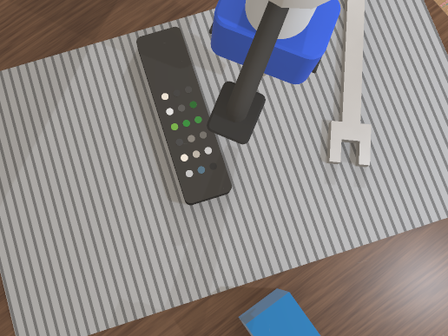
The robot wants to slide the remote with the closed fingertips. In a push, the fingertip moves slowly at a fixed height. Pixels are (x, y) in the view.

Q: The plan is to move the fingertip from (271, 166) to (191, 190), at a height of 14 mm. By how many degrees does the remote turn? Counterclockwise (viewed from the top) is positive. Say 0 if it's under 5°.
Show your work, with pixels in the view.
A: In the view, it goes mostly left.
The center of mass is at (182, 114).
The push's line passes below the center of mass.
Pushing left, below the center of mass, turns it clockwise.
Answer: -22
